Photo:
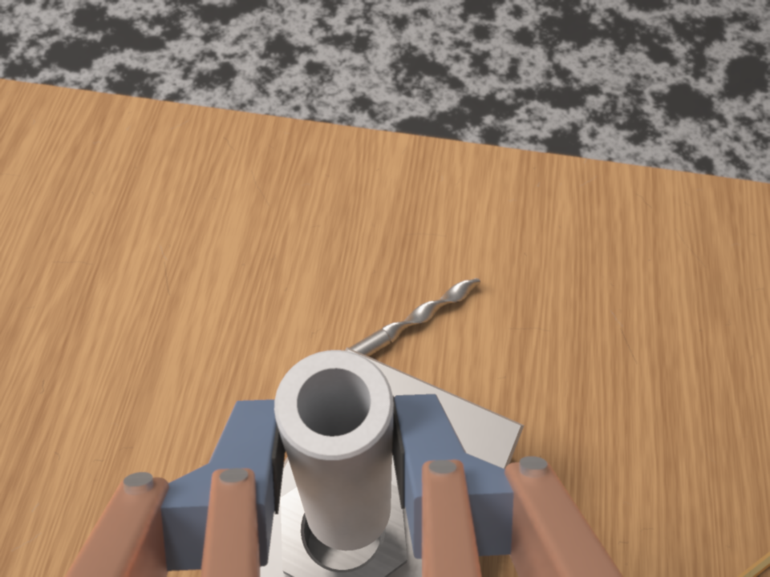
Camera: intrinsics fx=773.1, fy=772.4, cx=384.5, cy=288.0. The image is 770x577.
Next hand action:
Tilt the held tube's tail end 2.6 deg toward the bottom of the picture, pivoting on its tip. Move the held tube 1.7 mm to the left. Then push it straight in.
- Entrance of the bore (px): x=343, y=528
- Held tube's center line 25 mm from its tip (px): x=343, y=475
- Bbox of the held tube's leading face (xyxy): [305, 465, 390, 550]
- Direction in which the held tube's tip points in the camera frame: [0.00, 0.53, 0.85]

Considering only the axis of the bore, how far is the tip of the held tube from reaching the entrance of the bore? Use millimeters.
Unclear when looking along the axis: probably 7 to 31 mm. A look from the side would settle it.
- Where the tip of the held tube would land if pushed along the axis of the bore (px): x=348, y=528
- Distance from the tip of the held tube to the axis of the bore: 1.7 mm
